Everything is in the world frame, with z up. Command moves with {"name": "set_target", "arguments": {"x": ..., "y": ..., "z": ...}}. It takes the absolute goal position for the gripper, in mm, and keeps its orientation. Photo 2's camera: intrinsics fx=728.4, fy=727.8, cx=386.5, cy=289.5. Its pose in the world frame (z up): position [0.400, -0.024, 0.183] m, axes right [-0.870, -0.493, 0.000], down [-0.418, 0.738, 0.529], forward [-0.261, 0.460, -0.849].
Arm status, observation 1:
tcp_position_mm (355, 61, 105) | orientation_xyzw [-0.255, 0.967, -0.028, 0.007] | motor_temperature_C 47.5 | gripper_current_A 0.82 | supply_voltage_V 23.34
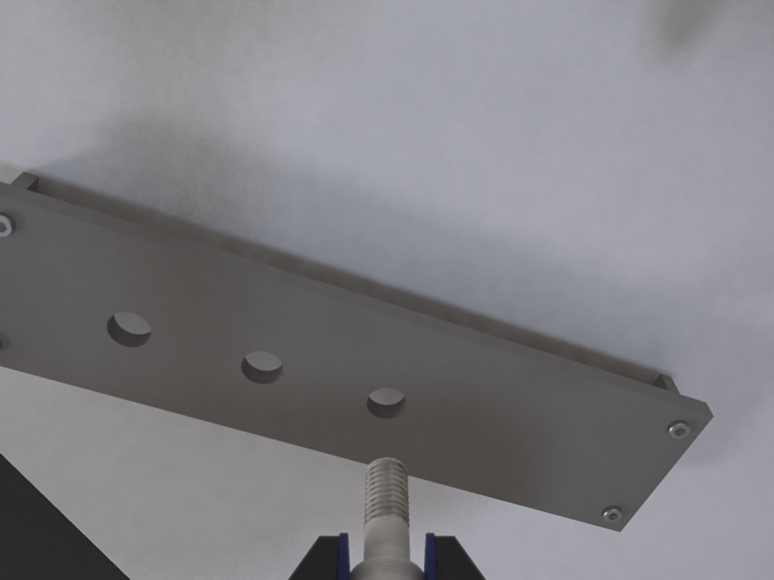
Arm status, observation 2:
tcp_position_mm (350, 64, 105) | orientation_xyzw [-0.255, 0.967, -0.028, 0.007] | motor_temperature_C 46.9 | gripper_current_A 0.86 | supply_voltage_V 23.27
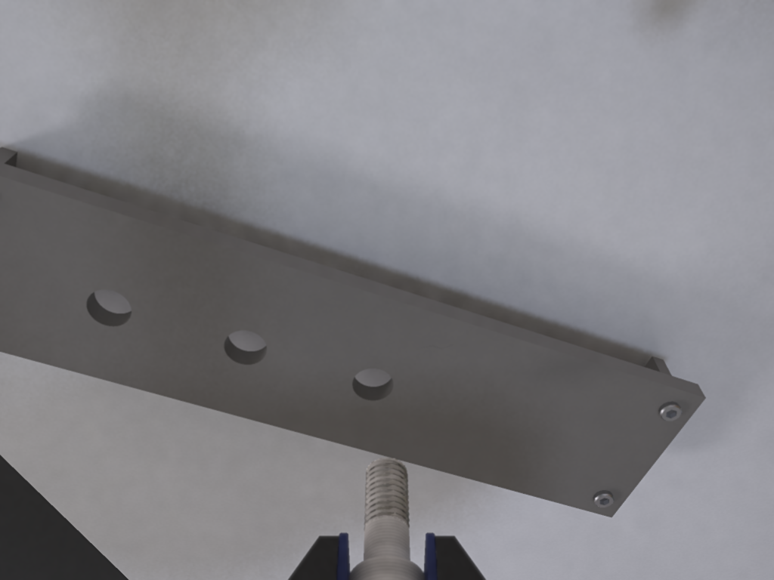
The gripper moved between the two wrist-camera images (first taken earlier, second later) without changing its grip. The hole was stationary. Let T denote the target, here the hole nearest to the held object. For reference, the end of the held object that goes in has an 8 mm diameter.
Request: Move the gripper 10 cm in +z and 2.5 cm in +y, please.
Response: {"name": "set_target", "arguments": {"x": 350, "y": 89, "z": 205}}
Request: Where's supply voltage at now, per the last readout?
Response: 23.27 V
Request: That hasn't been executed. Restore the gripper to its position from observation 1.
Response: {"name": "set_target", "arguments": {"x": 355, "y": 61, "z": 105}}
